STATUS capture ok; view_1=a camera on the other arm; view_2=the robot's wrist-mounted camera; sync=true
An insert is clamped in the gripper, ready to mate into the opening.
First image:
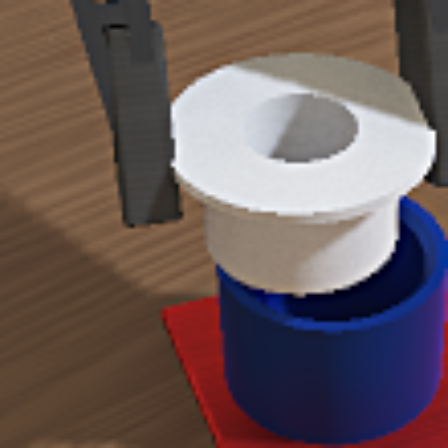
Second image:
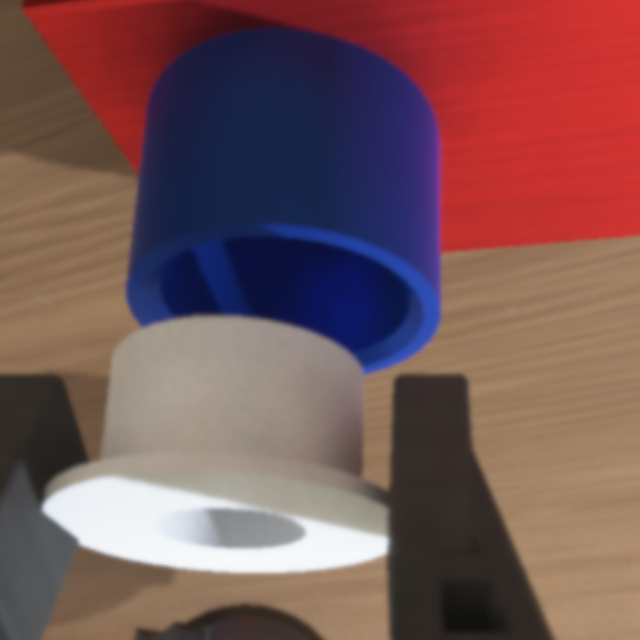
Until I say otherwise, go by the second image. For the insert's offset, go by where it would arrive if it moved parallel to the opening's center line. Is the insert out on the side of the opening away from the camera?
Yes
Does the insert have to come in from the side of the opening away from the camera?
Yes
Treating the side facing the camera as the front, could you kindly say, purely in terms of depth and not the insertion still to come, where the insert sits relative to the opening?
Behind it
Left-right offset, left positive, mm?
5.1 mm
